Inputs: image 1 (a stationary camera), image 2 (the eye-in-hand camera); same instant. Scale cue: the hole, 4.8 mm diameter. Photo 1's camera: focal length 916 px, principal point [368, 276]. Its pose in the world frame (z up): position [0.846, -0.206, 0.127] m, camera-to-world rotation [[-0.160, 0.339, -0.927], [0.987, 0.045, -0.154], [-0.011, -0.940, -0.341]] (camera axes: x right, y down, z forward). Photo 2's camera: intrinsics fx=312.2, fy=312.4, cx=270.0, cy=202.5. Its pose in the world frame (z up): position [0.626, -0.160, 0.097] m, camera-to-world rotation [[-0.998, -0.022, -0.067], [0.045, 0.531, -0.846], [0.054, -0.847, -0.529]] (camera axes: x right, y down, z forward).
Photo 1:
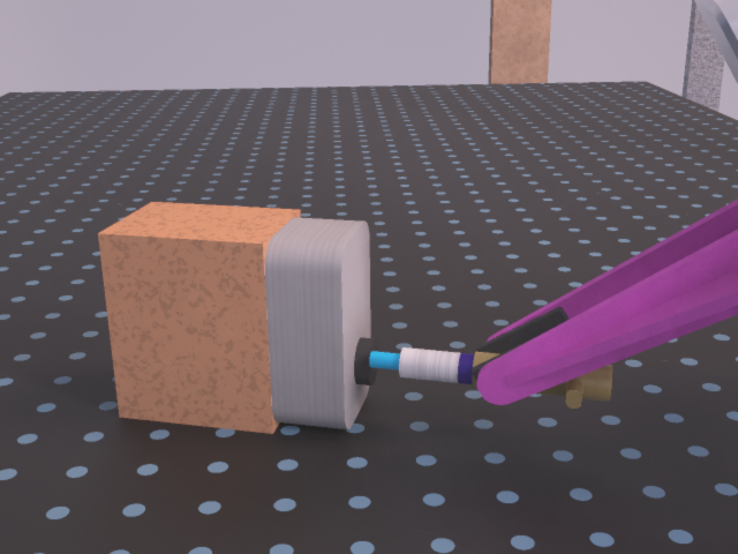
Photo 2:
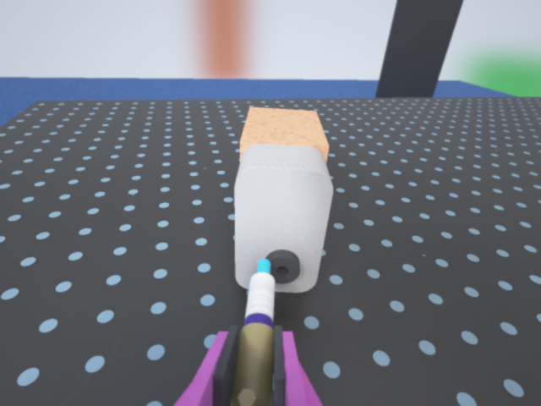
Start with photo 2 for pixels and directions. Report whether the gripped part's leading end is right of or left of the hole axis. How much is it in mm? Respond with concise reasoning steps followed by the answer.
Leading end at [264, 263], hole at [282, 271]
Gap along the axis ≈ 0.8 mm
Pushed straight in, it lands at [264, 261]
Its miss has a component of 17.9 px left
Scale that way ≈ 2.76 px/mm
Offset = 17.9 / 2.76 = 6.5 mm
So: 6.5 mm left
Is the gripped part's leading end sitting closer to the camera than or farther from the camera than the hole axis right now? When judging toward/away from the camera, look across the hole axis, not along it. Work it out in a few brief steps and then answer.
Photo 2: leading end at [264, 263], hole at [282, 271]
Photo 1: leading end at [371, 359], hole at [373, 362]
Let g be the gap along the axis, d the offset away from photo 2's camera, and s the offset to the right in photo 2
s ≈ -6.5 mm
In photo 2 it looks -2.8 mm out along the axis: 0.7 g + 0.72 d + 0.03 s = -2.8
In photo 1 it looks -0.8 mm out along the axis: 0.98 g + 0.1 d + 0.18 s = -0.8
Solving: g = 0.8 mm, d = -4.4 mm
So: Closer
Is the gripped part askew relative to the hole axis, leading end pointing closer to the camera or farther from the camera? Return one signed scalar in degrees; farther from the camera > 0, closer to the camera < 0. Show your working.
Leading end at [264, 263]
30 mm back along its center line: [257, 338]
If it were straight, that would be at [260, 338]
The difference has a component of 0.0 px closer to the camera
At about 2.25 px/mm, that's 0.0 / 2.25 = 0.0 mm
Its rear end leans asin(0.0 / 30) = 0° that way
So: 0
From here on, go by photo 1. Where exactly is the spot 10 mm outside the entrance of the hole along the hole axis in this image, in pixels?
[408, 365]
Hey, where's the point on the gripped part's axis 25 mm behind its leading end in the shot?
[461, 368]
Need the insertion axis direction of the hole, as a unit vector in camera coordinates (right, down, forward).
[-0.97, -0.07, 0.22]
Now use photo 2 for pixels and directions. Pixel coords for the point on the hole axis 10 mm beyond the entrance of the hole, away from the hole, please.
[282, 292]
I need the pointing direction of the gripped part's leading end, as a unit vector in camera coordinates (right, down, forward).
[0.05, -0.53, 0.85]
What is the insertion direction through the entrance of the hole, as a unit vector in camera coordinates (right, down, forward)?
[0.02, -0.53, 0.85]
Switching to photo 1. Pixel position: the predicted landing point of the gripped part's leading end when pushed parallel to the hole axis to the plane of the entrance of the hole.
[368, 358]
